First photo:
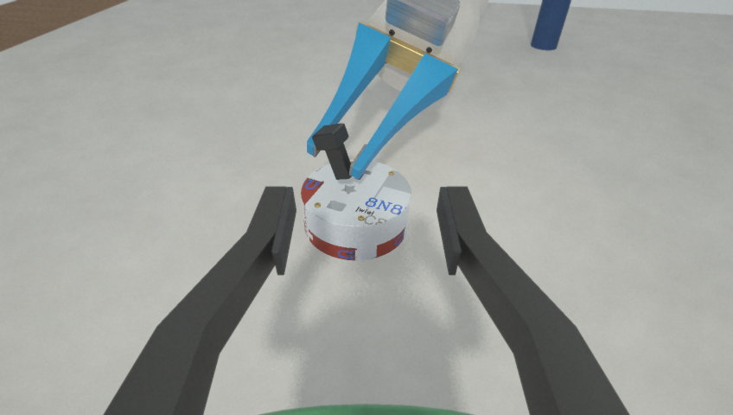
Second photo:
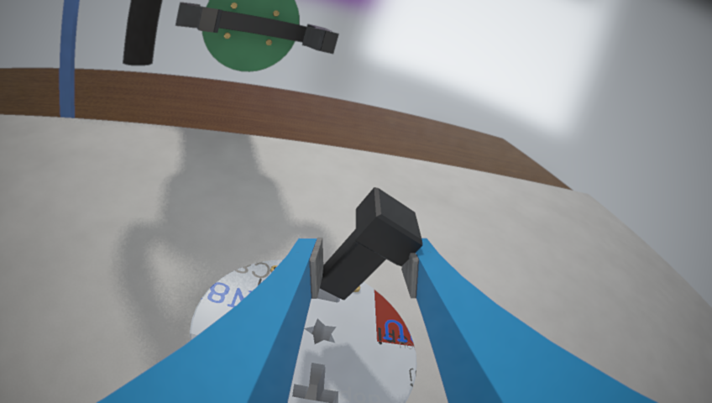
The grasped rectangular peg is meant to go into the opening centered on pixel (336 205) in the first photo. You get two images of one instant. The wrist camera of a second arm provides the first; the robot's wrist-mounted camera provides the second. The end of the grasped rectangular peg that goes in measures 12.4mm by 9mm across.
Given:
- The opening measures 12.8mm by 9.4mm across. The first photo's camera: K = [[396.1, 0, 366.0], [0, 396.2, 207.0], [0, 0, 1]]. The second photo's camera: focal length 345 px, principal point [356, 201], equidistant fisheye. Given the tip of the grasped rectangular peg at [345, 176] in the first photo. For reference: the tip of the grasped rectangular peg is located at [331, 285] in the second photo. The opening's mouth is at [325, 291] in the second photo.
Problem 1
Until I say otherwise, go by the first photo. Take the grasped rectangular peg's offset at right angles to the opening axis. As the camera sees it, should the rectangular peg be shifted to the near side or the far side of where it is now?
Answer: the near side
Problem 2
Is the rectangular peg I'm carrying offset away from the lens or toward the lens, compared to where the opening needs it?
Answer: It's offset away from the lens.
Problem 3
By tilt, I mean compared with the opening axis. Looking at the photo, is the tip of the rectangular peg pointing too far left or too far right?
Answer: It's pointing too far right.
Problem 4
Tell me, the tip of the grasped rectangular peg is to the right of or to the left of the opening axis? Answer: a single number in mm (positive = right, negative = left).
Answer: 7
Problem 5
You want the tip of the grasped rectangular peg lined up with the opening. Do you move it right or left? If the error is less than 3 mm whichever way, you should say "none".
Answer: Left
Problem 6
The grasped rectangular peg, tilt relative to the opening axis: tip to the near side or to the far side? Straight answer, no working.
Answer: Near side
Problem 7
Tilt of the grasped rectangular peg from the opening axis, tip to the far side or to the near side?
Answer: Near side
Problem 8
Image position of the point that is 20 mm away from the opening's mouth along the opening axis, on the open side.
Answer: [335, 183]
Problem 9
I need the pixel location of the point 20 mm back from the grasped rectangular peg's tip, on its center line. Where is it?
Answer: [336, 151]
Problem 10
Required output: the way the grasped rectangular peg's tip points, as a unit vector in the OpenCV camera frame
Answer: [0.29, 0.82, 0.49]
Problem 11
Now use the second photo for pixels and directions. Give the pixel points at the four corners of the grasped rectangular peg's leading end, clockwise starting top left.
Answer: [318, 268], [346, 283], [345, 301], [315, 286]
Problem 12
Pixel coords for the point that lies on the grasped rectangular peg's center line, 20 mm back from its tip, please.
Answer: [365, 249]
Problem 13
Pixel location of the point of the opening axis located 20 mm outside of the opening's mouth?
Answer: [336, 255]
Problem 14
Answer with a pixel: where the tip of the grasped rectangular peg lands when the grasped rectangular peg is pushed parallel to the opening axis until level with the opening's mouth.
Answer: [321, 316]
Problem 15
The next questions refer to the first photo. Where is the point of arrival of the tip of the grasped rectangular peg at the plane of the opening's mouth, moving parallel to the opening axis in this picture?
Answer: [345, 195]
